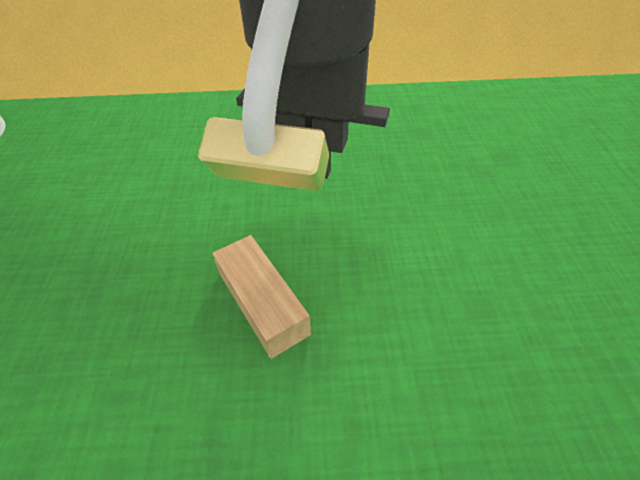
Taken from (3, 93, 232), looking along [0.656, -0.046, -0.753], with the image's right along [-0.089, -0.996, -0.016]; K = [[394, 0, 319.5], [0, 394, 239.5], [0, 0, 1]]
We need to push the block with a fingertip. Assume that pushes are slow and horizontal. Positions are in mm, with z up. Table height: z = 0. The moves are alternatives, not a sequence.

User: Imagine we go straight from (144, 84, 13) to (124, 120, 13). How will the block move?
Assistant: It slides, and turns clockwise by about 40° (seen from above).

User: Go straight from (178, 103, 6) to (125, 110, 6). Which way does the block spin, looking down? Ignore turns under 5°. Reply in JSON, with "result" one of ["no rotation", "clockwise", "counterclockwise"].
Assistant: {"result": "clockwise"}

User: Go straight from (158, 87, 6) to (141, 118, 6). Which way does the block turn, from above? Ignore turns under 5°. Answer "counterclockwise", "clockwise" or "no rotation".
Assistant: clockwise

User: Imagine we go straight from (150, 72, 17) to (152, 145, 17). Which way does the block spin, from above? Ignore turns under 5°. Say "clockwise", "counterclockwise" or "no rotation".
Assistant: clockwise
